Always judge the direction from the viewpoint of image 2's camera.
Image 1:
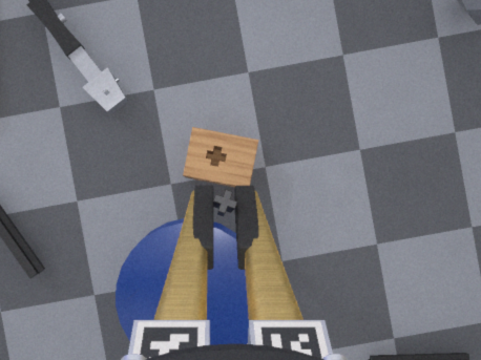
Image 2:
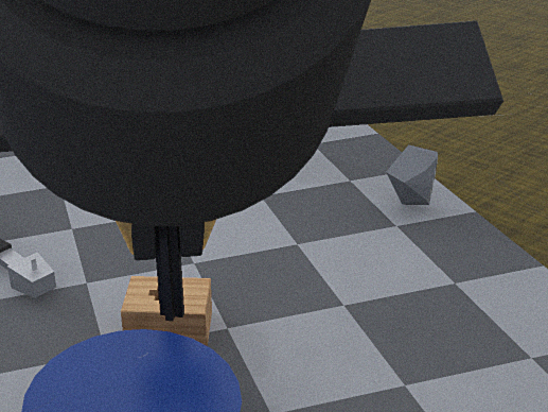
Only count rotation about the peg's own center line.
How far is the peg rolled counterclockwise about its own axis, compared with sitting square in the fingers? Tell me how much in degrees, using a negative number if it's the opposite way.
-19
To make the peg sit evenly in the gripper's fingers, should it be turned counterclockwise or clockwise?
counterclockwise
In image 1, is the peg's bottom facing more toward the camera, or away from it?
away
